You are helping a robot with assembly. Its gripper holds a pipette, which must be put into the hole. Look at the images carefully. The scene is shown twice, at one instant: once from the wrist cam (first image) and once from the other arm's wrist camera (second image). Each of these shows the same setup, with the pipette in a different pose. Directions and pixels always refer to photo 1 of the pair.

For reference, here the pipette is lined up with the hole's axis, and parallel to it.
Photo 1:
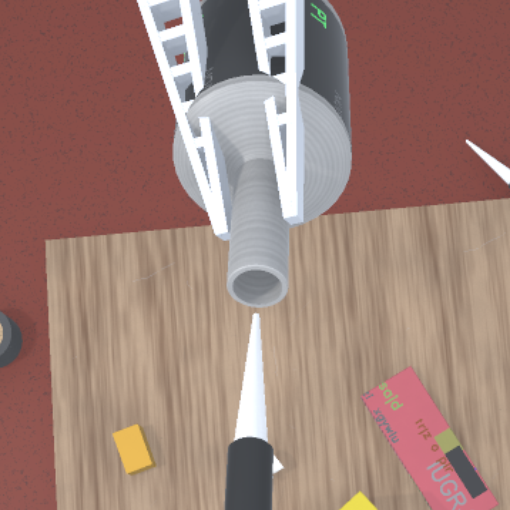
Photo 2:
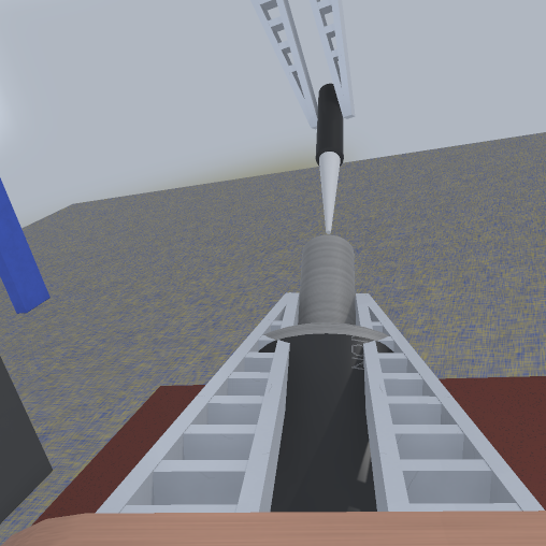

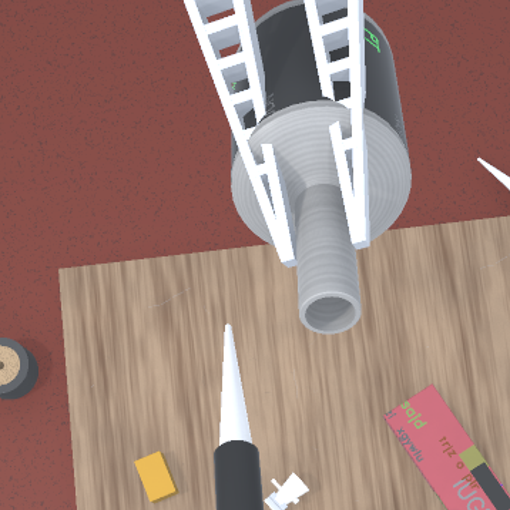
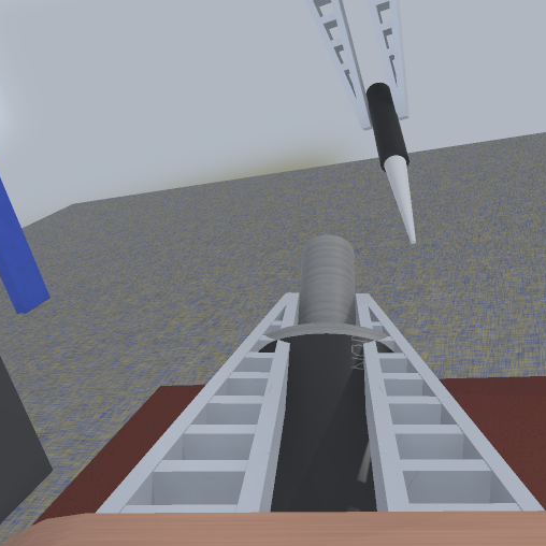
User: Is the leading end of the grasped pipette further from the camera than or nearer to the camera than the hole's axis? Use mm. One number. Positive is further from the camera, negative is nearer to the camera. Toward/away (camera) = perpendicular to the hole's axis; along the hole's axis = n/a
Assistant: 4.1

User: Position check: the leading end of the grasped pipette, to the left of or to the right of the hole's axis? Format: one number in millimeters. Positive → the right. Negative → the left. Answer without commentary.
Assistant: -30.2

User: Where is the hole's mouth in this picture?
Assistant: (330, 314)

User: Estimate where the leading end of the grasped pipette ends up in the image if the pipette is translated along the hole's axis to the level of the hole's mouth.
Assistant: (228, 325)

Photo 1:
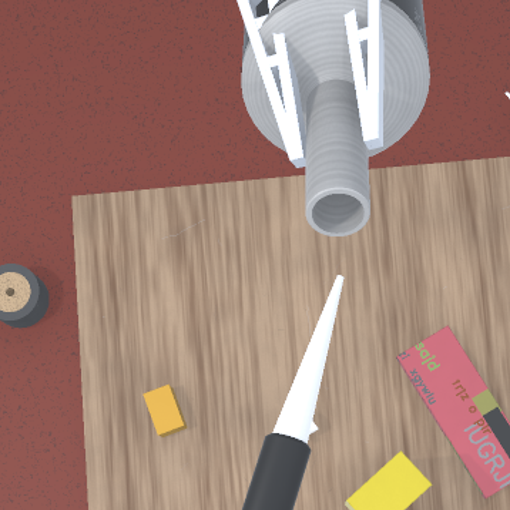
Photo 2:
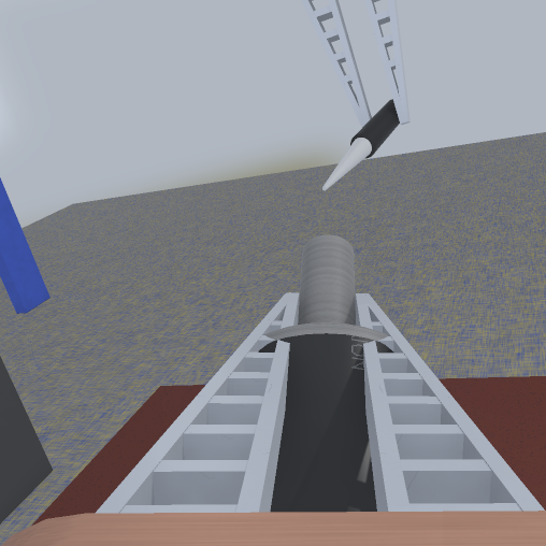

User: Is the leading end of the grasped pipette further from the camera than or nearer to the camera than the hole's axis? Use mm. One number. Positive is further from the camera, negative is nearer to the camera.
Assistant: -6.3

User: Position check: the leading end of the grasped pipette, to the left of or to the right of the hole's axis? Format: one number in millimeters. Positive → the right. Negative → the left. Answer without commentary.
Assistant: 0.3

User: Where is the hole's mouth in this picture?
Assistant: (338, 213)

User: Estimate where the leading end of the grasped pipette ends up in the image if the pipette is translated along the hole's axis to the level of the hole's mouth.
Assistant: (338, 196)

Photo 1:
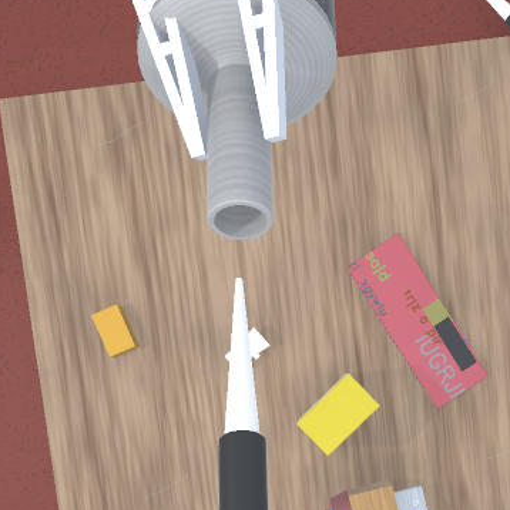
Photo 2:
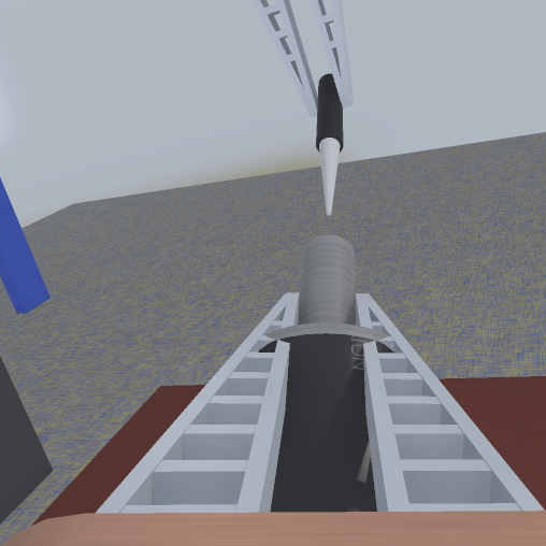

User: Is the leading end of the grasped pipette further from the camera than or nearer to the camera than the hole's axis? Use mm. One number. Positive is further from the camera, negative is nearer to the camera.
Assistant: -1.5

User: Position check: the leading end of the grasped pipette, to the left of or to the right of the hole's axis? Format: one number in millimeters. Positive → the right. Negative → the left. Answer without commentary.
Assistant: -0.6

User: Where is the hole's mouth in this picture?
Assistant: (240, 221)

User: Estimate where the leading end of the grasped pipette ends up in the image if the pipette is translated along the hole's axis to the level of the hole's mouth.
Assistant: (238, 218)
